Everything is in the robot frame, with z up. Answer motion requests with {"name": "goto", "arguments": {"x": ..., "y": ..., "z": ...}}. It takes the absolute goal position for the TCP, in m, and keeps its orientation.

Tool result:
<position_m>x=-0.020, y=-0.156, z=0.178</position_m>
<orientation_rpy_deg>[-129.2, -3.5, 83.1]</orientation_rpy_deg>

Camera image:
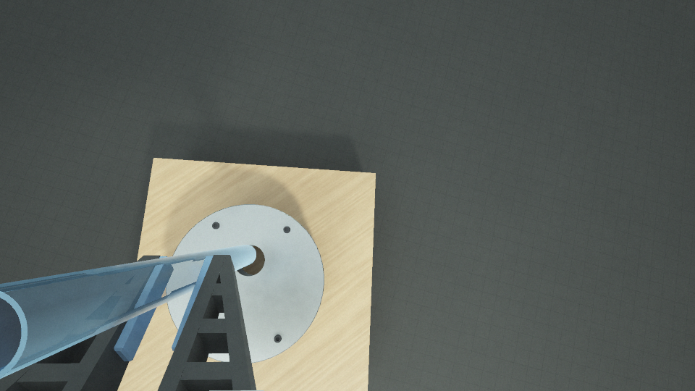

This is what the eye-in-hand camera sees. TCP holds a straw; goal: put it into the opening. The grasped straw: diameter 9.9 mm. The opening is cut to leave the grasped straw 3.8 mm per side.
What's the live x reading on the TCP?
-0.020 m

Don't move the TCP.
{"name": "goto", "arguments": {"x": -0.020, "y": -0.156, "z": 0.178}}
